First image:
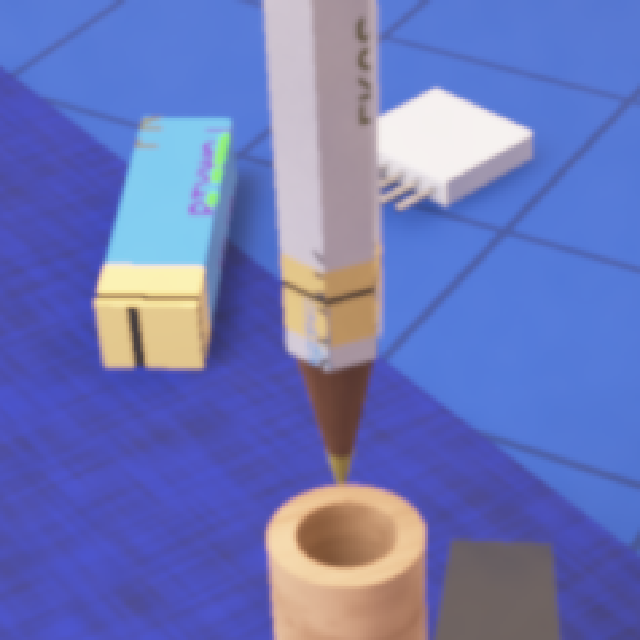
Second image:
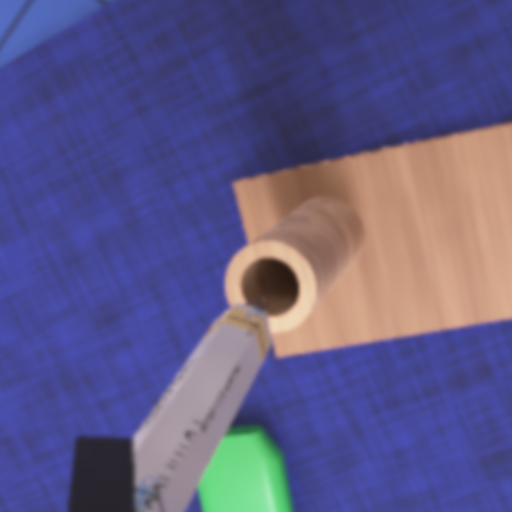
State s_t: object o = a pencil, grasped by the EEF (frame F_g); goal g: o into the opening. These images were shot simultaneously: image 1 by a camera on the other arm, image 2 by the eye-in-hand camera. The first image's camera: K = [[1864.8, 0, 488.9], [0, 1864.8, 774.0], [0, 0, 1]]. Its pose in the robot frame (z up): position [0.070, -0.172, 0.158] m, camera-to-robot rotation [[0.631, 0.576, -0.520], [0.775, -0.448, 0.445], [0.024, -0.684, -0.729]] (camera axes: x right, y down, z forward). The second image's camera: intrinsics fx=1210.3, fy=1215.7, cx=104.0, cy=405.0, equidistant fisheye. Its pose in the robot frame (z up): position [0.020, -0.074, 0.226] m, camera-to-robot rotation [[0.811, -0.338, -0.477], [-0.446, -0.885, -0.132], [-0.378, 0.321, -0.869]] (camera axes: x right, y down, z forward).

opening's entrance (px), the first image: (346, 534)
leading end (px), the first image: (341, 482)
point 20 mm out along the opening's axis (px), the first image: (339, 354)
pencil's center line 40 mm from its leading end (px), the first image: (324, 88)
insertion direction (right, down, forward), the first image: [-0.02, 0.68, 0.73]
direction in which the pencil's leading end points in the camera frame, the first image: [-0.03, 0.61, 0.80]
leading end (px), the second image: (263, 300)
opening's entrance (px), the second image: (270, 287)
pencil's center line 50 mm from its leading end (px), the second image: (193, 414)
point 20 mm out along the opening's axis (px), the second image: (234, 319)
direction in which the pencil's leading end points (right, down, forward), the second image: [0.28, -0.34, 0.90]
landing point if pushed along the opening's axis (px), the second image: (274, 289)
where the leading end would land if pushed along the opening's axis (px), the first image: (343, 539)
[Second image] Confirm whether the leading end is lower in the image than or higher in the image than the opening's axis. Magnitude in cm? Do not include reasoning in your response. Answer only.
0.0 cm
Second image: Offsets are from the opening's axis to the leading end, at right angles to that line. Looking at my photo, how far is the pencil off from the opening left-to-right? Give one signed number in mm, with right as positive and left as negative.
+1 mm
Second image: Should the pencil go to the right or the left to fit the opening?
It should go to the left.
